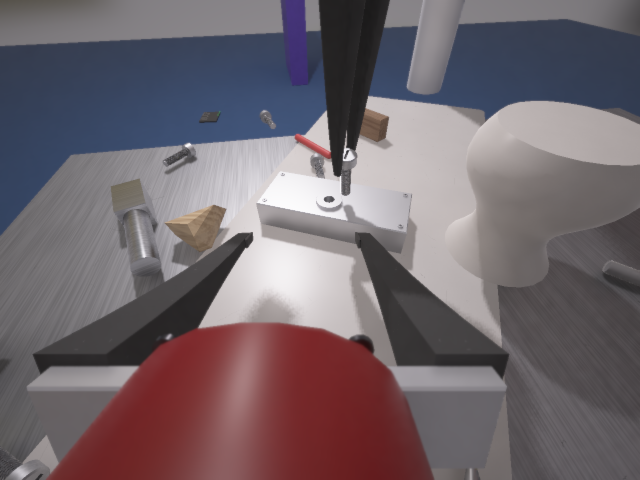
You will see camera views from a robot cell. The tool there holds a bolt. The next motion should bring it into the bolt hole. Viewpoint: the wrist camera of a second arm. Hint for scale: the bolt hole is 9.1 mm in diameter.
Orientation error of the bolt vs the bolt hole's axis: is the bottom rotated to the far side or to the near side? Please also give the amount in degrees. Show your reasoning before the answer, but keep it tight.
Bottom at (345, 192)
30 mm back along its center line: (346, 162)
If it were straight, that would be at (347, 159)
The difference has a component of 3.2 px to the near side
At about 0.74 px/mm, that's 3.2 / 0.74 = 4.3 mm
Its rear end leans asin(4.3 / 30) = 8° that way, so its bottom points to the far side
Answer: 8° to the far side
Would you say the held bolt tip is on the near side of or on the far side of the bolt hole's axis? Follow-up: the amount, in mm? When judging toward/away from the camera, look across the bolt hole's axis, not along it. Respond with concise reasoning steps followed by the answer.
Bottom at (345, 192), bolt hole at (329, 199)
Gap along the axis ≈ 6.0 mm
Pushed straight in, it lands at (345, 198)
Its miss has a component of 1.2 px to the far side
Scale that way ≈ 0.76 px/mm
Offset = 1.2 / 0.76 = 1.6 mm
Answer: 1.6 mm to the far side
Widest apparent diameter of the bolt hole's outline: 11 px
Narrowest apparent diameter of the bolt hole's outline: 7 px
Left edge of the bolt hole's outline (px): (323, 199)
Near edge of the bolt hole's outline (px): (328, 202)
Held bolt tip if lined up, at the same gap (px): (329, 193)
